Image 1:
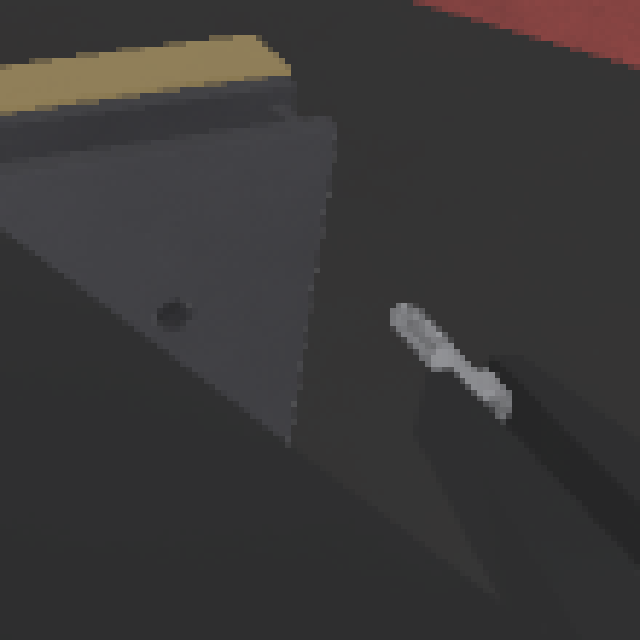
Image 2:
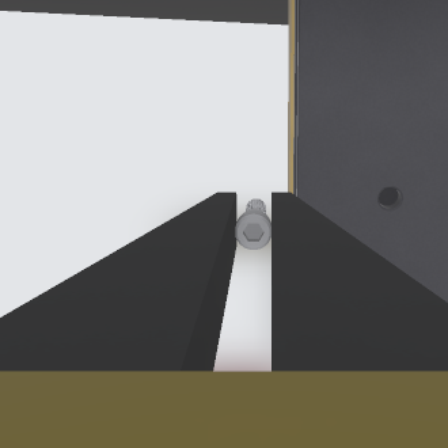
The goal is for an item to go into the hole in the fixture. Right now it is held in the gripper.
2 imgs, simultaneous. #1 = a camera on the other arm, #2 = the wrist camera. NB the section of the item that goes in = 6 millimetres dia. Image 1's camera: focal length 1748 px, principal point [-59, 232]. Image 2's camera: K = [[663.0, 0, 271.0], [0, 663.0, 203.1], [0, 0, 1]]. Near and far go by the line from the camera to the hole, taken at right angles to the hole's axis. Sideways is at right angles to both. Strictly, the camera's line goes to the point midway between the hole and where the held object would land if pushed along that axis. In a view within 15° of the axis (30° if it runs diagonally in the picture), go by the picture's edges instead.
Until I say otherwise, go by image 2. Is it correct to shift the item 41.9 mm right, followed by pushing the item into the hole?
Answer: Yes. It's already straight, so go ahead.
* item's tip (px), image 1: [401, 313]
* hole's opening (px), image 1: [174, 317]
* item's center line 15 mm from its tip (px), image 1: [444, 360]
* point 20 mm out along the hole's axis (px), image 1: [220, 378]
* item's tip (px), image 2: [256, 208]
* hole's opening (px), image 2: [390, 198]
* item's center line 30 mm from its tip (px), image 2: [253, 232]
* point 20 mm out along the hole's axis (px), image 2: [404, 214]
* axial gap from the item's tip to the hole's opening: 11.0 mm
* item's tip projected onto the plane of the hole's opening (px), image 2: [256, 199]
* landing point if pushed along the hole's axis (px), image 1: [372, 282]
